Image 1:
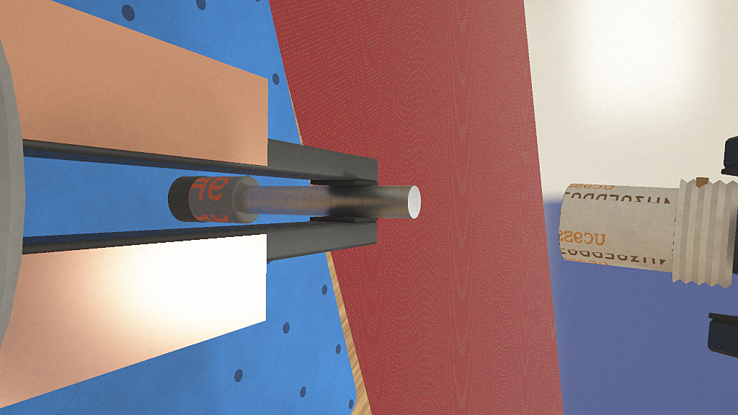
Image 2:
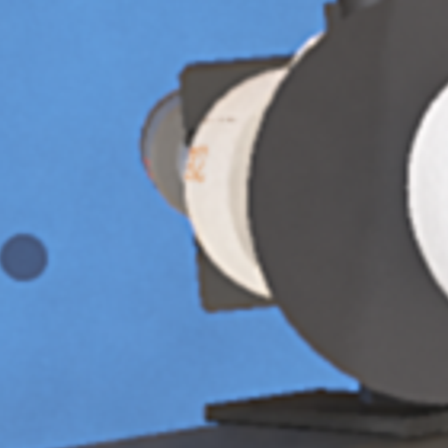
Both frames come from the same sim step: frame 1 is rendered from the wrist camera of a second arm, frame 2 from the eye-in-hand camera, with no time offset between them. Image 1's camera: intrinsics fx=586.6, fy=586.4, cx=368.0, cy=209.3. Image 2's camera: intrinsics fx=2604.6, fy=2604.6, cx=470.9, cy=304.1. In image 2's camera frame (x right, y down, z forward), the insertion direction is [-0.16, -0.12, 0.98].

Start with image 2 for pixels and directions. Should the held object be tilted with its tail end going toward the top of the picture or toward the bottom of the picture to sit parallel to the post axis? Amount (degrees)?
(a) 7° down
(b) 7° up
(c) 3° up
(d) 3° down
d

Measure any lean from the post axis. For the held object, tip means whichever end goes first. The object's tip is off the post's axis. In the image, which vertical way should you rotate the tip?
Up

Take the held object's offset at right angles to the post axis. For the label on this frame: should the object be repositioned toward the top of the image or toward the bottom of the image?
Bottom

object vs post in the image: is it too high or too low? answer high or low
high

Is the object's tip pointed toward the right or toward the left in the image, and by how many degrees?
Toward the left, 4°

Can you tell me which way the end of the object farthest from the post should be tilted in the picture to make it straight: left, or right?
Left
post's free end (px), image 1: [414, 202]
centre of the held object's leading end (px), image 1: [568, 221]
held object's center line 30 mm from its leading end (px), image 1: [714, 233]
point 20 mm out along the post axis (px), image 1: [486, 203]
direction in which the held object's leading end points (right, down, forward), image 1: [-0.84, -0.07, 0.53]
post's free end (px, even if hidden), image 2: [255, 197]
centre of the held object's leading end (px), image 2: [300, 184]
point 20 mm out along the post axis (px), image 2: [273, 216]
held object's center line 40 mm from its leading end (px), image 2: [409, 193]
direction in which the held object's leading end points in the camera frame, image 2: [-0.24, -0.06, 0.97]
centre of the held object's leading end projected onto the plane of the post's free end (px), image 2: [258, 152]
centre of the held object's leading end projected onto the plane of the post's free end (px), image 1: [413, 217]
